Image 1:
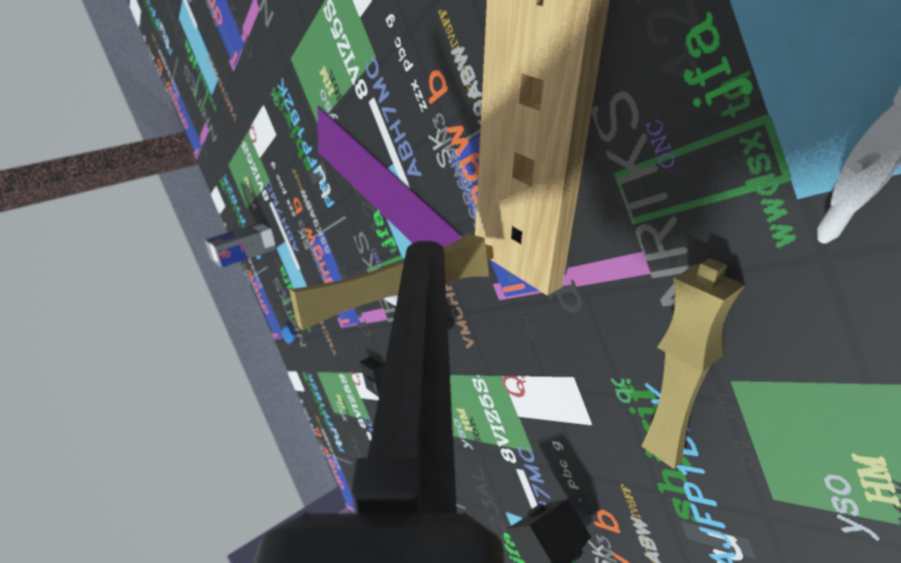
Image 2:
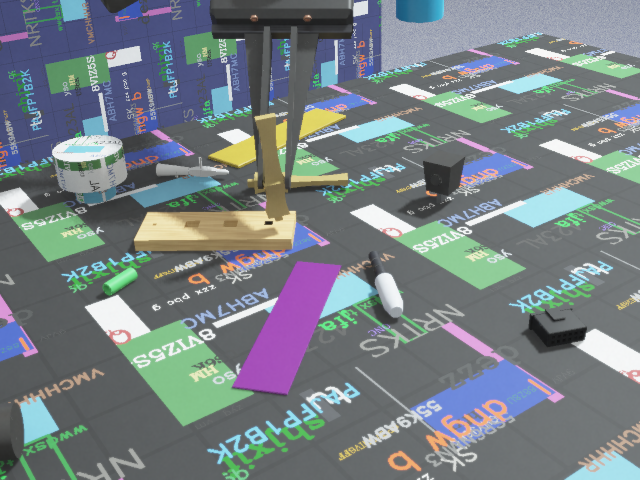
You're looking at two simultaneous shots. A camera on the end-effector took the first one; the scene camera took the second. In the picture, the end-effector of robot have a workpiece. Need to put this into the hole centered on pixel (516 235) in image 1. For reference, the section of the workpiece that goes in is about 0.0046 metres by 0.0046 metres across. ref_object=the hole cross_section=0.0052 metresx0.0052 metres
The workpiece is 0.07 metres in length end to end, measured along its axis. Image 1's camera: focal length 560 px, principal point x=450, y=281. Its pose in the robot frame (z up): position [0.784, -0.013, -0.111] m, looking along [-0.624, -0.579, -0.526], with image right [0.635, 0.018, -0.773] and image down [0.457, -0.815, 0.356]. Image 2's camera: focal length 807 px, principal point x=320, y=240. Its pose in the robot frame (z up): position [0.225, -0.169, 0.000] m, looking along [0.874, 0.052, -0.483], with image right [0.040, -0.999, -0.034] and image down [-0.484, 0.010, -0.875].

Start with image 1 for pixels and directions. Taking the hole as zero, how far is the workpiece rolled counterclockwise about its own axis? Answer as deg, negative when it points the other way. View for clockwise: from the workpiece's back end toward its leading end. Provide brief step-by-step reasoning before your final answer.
Across its leading end, its midline runs from x=488, y=244 to x=490, y=257
Matched to the hole, that would run from x=490, y=245 to x=489, y=256
So it's rolled about 18° counterclockwise
Final answer: 18

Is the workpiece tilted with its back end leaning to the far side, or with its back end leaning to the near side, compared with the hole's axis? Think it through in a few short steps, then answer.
If it were straight, the workpiece would be seen about 53° from end-on
It's seen about 57° from end-on
Its back end leans 57 - 53 = 4° to the far side, so its leading end points to the near side
Final answer: far side

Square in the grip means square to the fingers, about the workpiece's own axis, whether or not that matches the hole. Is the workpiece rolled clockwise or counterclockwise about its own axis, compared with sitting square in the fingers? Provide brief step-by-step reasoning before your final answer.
Across its leading end, its midline runs from x=488, y=244 to x=490, y=257
Square in the fingers, that would run from x=490, y=245 to x=489, y=256
So it's rolled about 18° counterclockwise
Final answer: counterclockwise

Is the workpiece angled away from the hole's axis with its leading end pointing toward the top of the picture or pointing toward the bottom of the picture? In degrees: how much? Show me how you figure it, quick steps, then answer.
Leading end at x=489, y=250
50 mm back along its center line: x=359, y=290
If it were straight, that would be at x=368, y=304
The difference has a component of 16.9 px toward the top of the picture
At about 3.27 px/mm, that's 16.9 / 3.27 = 5.2 mm
Its back end leans asin(5.2 / 50) = 6° that way, so its leading end points toward the bottom of the picture
Final answer: 6° down

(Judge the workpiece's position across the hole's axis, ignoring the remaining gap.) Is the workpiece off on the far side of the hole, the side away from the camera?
Yes

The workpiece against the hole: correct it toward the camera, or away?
toward the camera
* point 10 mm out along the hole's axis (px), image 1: x=495, y=244
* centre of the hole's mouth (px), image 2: x=268, y=223
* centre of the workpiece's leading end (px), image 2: x=278, y=219
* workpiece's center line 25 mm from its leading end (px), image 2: x=274, y=184
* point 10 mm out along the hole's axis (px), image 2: x=267, y=208
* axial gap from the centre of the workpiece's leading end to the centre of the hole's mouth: 6.1 mm
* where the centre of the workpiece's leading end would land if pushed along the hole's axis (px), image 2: x=279, y=227
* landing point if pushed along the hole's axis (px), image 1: x=502, y=245

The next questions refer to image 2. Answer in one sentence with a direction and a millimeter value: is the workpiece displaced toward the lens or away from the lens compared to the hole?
It is displaced 7.2 mm toward the lens.

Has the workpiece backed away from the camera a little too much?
No
